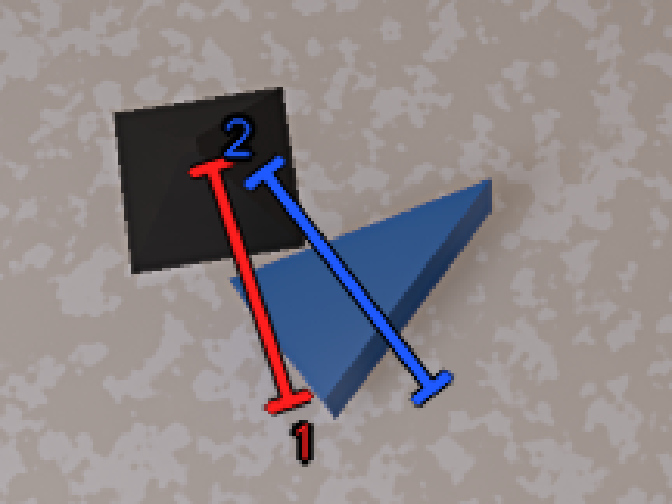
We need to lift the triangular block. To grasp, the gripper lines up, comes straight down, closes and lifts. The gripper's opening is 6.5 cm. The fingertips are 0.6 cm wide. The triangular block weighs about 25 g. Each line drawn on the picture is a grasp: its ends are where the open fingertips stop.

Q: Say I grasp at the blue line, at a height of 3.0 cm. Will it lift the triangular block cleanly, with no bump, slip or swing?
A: No
